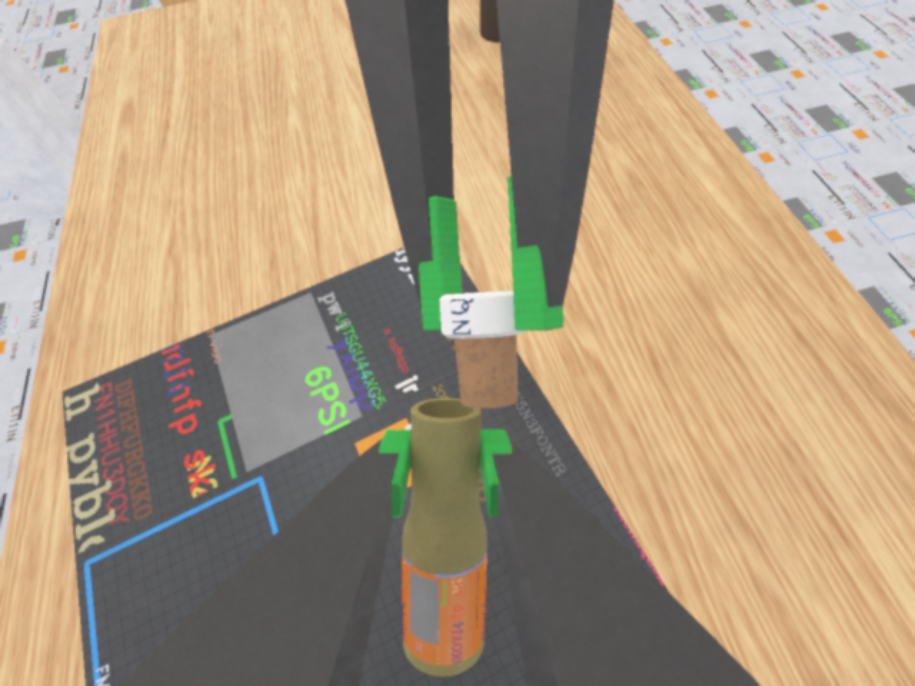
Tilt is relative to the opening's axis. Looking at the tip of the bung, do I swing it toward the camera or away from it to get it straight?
Away

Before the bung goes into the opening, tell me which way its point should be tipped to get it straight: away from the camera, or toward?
Away

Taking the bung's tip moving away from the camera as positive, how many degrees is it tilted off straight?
-4°

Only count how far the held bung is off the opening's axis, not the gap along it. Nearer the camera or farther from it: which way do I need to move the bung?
Farther from it.

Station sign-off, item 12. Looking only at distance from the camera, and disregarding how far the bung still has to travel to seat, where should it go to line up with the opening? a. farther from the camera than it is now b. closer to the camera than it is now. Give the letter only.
a

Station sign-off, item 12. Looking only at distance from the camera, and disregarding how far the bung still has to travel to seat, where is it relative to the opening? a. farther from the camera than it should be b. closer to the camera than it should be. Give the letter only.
b

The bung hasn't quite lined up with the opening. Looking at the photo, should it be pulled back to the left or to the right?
It should be pulled back to the left.

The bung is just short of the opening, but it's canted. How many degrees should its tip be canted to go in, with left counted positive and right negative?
+5°
